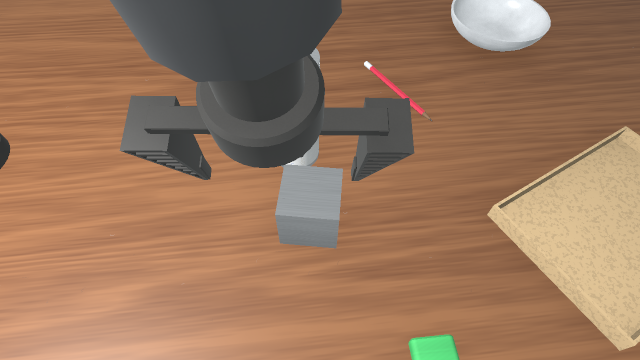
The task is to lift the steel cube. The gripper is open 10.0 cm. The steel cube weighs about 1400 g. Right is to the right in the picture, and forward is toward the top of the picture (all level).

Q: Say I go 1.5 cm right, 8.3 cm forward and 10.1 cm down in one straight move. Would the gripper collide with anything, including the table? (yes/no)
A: no
